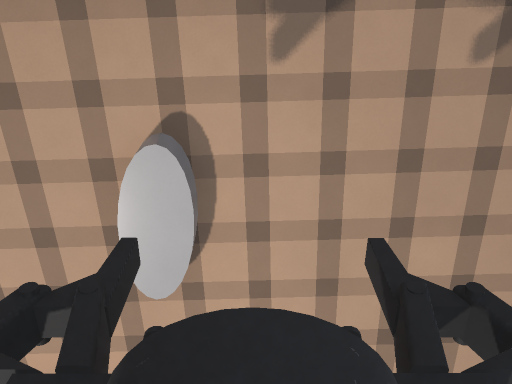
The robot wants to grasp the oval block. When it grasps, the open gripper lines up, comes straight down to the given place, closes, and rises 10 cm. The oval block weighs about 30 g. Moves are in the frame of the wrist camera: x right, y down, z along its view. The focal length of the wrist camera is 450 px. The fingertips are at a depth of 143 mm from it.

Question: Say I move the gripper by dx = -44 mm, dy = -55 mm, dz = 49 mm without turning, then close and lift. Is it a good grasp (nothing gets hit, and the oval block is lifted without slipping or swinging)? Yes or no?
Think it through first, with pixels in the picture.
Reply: Open fingertips: [64, 106] and [234, 106]
Their height above the table: 6 mm
Way in: clear.
Between the pads: nothing. They close 9 mm to the side of it.
Answer: No

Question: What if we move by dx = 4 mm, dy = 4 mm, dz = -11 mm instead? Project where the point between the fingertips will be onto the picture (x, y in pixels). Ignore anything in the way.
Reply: [266, 270]

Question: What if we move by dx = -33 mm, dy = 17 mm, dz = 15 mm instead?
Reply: [159, 294]
